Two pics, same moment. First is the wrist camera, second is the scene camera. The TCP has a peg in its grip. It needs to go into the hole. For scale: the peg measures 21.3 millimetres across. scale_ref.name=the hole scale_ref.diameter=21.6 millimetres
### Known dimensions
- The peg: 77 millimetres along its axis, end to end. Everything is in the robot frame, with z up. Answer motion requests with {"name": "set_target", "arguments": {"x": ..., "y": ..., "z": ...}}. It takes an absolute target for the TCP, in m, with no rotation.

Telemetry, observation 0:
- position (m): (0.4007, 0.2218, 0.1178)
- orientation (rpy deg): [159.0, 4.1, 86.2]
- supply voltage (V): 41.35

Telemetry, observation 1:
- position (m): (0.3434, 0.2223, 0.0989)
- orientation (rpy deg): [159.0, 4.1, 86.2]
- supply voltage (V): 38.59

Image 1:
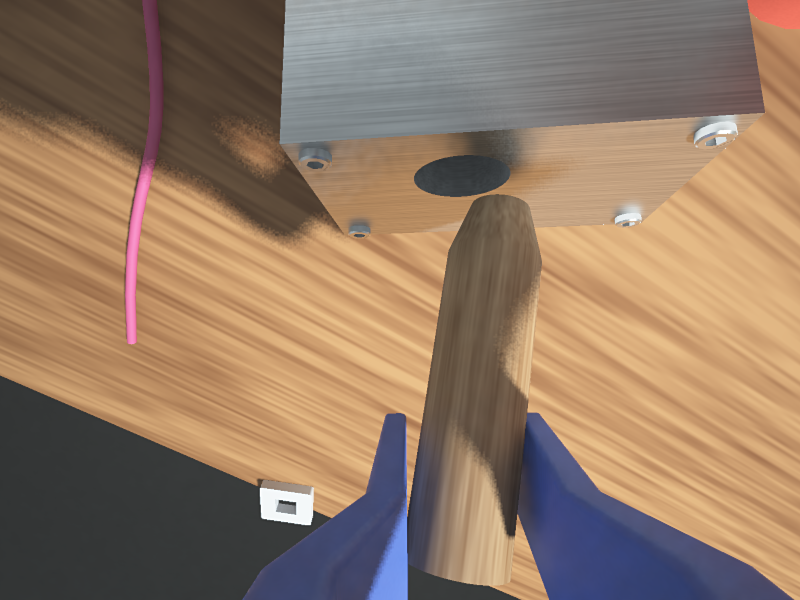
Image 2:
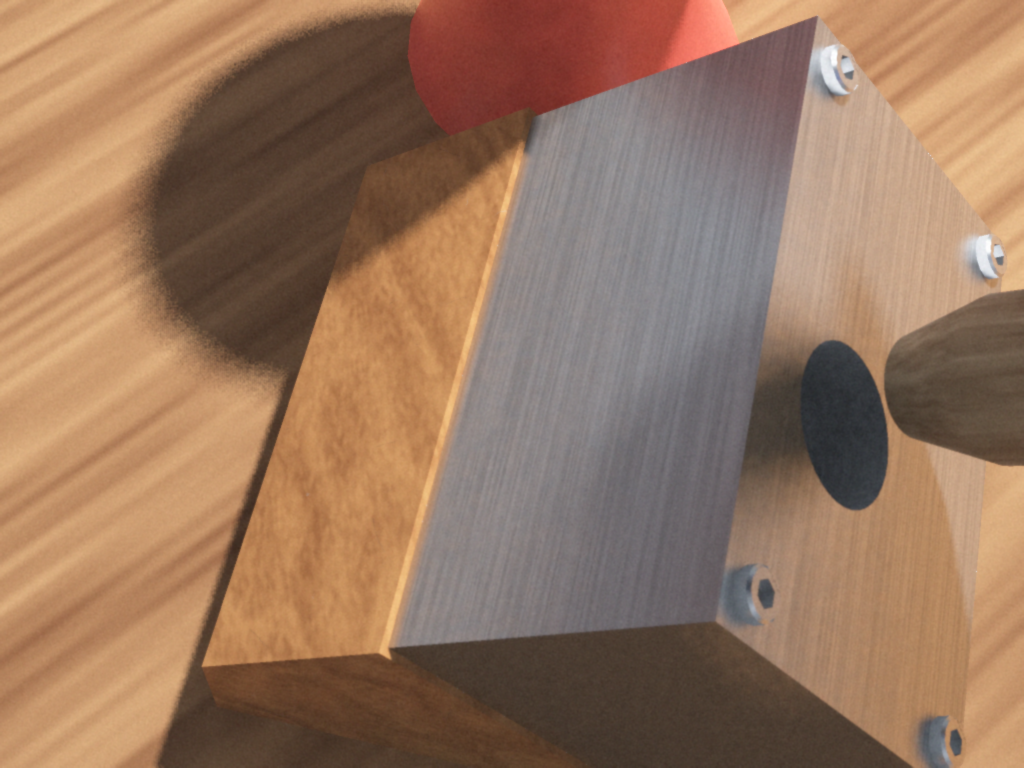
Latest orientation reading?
[159.0, 4.1, 86.2]

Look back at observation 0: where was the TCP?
(0.4007, 0.2218, 0.1178)

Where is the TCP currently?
(0.3434, 0.2223, 0.0989)
